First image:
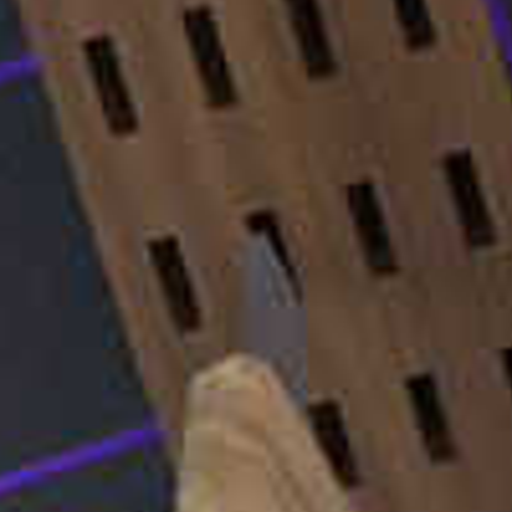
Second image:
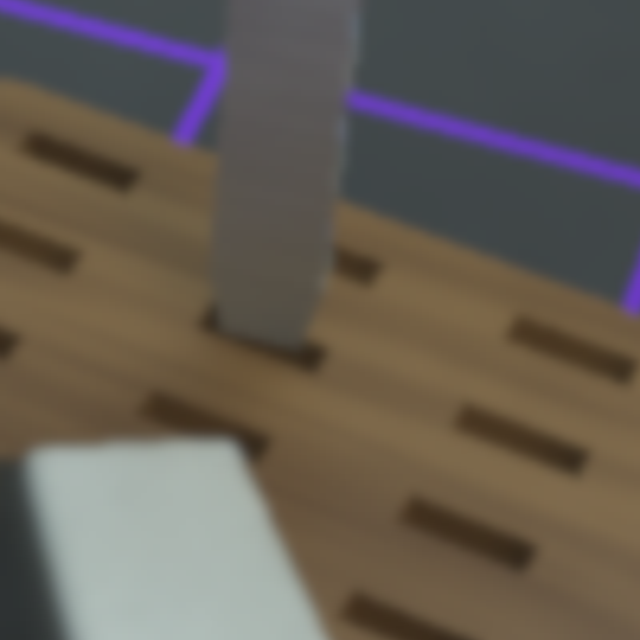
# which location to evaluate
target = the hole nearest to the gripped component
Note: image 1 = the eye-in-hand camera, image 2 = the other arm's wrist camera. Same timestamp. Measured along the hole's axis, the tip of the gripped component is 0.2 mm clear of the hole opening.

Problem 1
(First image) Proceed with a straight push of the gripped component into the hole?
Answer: Not yet. Roll the gripped component 11.1° clockwise, as seen from its rear end. Then slide it straight in.
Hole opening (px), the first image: (273, 258)
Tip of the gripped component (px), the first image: (274, 259)
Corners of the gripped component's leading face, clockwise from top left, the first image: (255, 234), (262, 231), (292, 283), (285, 287)
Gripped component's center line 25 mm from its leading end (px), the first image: (274, 327)
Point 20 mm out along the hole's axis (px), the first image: (273, 311)
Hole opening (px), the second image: (262, 337)
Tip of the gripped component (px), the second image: (261, 336)
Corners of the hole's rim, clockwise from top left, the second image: (211, 301), (331, 348), (315, 374), (194, 326)
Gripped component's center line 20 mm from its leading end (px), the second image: (276, 185)
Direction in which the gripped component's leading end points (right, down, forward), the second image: [0.01, 0.58, 0.82]
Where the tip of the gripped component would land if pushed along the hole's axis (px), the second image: (261, 338)
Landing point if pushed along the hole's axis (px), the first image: (274, 258)
